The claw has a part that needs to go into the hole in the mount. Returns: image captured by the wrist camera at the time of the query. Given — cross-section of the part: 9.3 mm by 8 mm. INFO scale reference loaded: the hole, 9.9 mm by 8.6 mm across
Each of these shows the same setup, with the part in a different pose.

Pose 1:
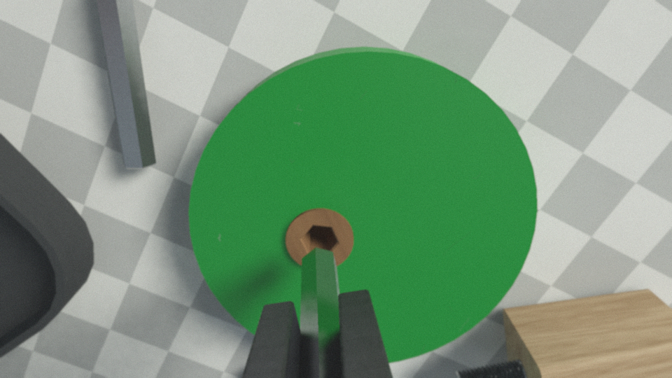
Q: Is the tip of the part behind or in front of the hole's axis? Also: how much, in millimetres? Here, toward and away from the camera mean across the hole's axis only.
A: 0.0 mm

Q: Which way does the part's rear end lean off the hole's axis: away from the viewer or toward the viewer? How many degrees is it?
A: Away, 1°
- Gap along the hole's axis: 10.8 mm

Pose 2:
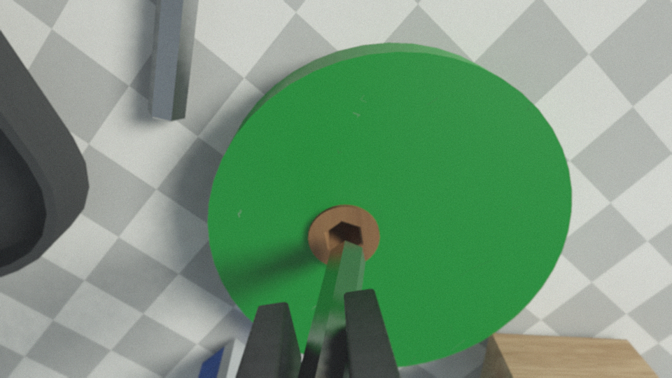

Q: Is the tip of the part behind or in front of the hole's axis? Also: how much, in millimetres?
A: Behind, 1.2 mm

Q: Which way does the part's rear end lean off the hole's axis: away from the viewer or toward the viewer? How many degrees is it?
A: 0°
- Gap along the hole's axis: 5.9 mm
